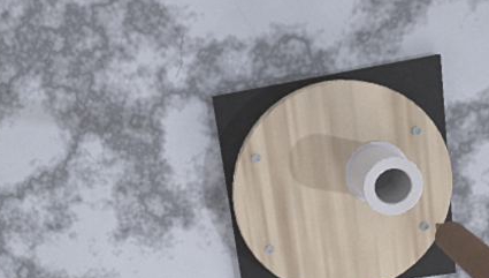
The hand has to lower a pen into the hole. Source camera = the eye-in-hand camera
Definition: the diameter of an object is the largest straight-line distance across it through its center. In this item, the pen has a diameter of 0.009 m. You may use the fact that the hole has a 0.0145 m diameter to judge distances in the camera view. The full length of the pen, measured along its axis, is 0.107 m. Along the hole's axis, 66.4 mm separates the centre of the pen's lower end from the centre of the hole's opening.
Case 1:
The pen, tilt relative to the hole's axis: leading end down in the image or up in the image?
Up

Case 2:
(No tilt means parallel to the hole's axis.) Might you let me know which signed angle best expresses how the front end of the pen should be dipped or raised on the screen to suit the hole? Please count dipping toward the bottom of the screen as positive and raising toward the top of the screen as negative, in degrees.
+2°
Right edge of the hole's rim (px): [411, 186]

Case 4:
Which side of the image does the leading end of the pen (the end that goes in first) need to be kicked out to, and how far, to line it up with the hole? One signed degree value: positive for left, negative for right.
-3°
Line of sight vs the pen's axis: 24°
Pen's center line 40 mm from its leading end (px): [485, 266]
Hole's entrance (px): [392, 186]
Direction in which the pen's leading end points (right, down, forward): [0.06, -0.34, 0.94]
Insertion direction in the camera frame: [0.11, -0.30, 0.95]
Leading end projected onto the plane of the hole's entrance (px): [392, 186]
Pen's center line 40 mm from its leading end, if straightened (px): [478, 259]
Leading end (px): [437, 224]
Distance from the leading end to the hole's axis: 0.1 mm
